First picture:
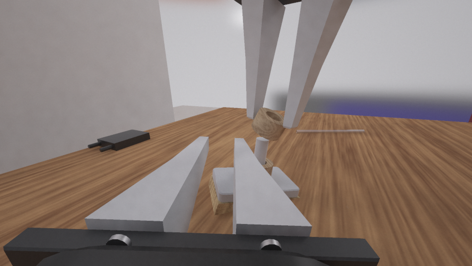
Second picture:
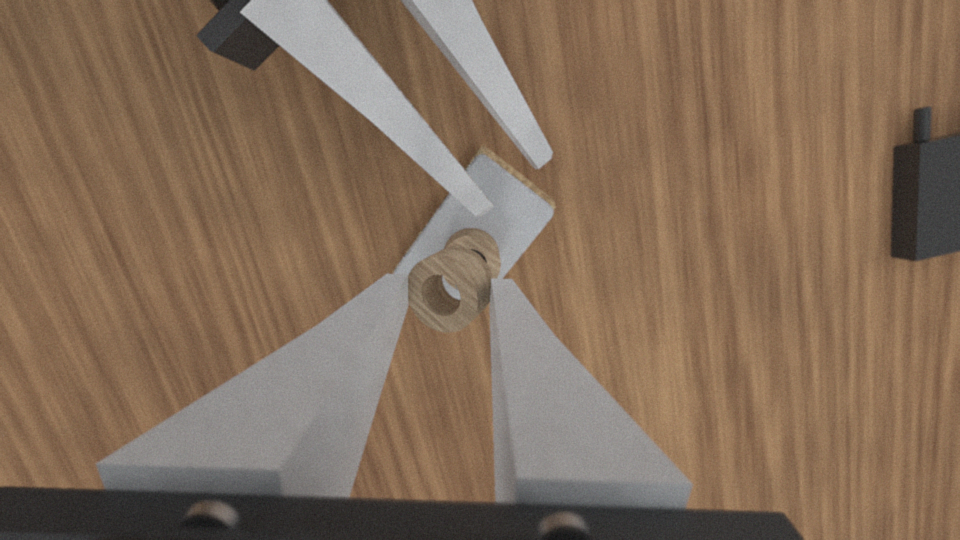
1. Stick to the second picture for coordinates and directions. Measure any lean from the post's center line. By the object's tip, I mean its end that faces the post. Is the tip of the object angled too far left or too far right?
Too far right
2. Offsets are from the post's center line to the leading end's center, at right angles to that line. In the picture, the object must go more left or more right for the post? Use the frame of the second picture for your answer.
More right
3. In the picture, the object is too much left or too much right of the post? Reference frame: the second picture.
Too much left
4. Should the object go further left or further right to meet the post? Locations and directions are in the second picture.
right
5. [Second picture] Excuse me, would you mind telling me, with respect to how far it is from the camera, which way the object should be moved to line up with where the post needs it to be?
Farther from the camera
